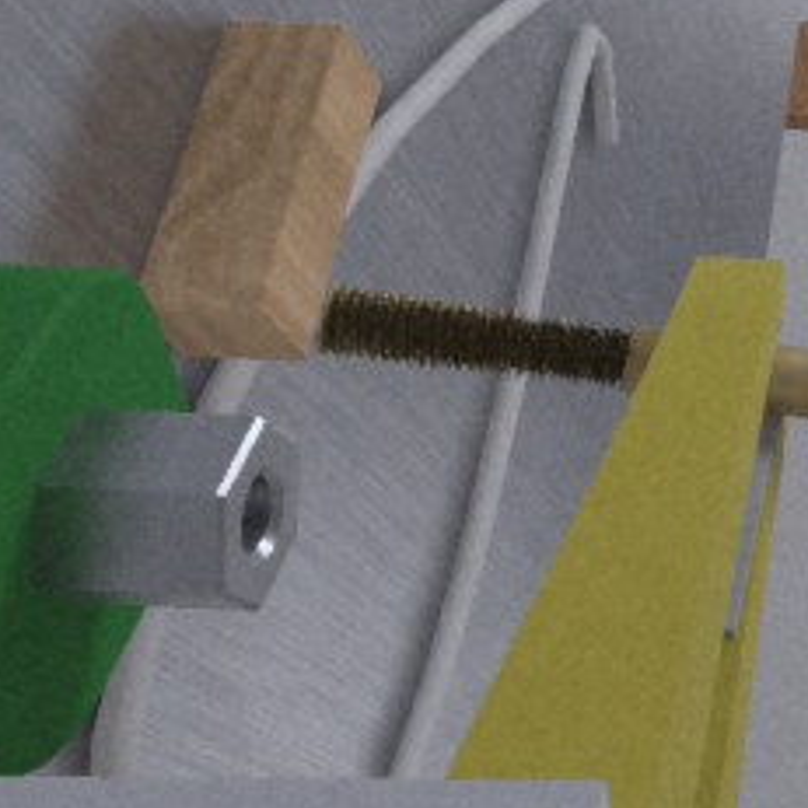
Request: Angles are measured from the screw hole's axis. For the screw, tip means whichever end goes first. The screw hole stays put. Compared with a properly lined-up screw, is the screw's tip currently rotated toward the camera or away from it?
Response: The tip is rotated 15° toward the camera.

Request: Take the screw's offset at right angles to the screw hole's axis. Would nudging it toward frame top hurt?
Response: Yes

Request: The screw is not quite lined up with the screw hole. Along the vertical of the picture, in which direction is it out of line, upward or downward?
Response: Upward

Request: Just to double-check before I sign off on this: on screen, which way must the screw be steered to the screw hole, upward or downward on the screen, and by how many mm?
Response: Downward, 13.4 mm

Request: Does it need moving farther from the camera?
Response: Yes.

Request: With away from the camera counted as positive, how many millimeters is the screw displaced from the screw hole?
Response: -8.7 mm

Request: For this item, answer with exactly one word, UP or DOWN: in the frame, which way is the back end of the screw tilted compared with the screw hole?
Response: DOWN

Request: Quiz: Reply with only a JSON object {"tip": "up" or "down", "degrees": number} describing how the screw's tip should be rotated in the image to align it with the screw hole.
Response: {"tip": "down", "degrees": 5}
